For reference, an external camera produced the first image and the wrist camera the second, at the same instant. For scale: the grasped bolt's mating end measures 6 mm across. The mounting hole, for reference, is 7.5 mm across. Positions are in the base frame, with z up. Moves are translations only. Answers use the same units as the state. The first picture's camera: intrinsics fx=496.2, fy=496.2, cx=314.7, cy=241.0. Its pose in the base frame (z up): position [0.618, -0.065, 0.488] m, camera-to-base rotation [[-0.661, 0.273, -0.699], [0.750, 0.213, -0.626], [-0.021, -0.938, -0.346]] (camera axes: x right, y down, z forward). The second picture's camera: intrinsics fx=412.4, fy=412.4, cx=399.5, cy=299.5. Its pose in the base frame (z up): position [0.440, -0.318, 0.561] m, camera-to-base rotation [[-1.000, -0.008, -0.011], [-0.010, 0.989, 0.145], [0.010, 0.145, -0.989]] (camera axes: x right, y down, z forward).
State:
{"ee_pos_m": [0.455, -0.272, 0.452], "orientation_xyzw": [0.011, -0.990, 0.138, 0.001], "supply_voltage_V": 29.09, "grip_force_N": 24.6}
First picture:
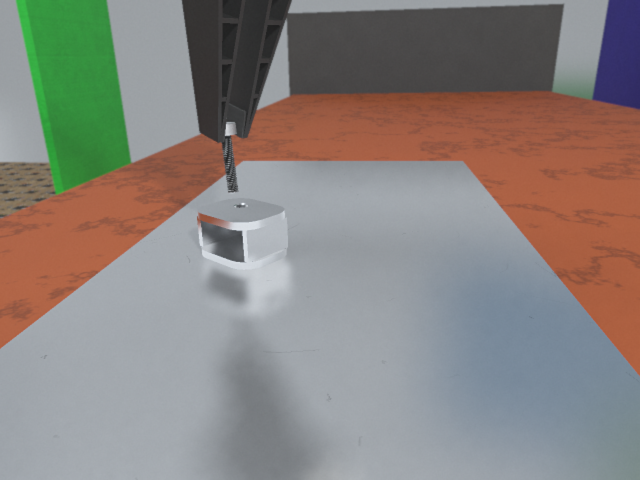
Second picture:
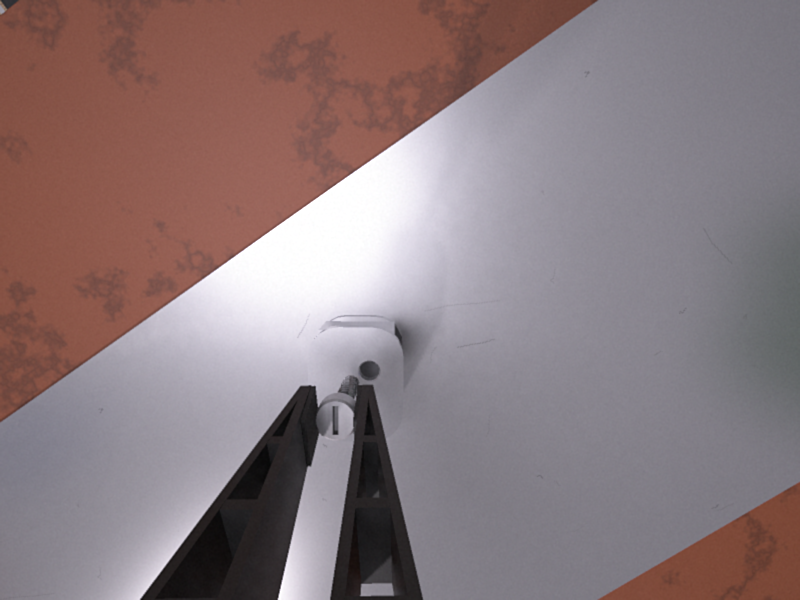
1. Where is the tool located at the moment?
[0.455, -0.272, 0.452]
